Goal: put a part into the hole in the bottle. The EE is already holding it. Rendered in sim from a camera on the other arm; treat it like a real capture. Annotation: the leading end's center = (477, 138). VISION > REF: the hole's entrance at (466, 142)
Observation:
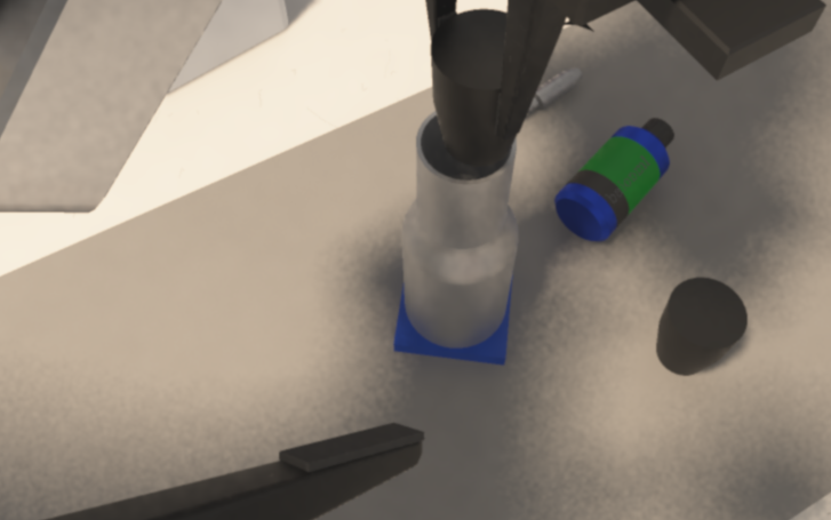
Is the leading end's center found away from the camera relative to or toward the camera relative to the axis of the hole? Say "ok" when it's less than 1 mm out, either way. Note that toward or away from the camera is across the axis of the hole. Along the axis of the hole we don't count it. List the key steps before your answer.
Leading end at (477, 138), hole at (466, 142)
Gap along the axis ≈ 5.7 mm
Pushed straight in, it lands at (476, 150)
Its miss has a component of 7.7 px toward the camera
Scale that way ≈ 2.99 px/mm
Offset = 7.7 / 2.99 = 2.6 mm
Answer: toward
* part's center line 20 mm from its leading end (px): (482, 88)
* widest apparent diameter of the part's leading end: 69 px
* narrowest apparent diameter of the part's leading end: 54 px
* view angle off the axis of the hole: 36°
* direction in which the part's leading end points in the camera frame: [0.02, 0.57, 0.82]
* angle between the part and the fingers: 3°
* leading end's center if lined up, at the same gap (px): (467, 129)
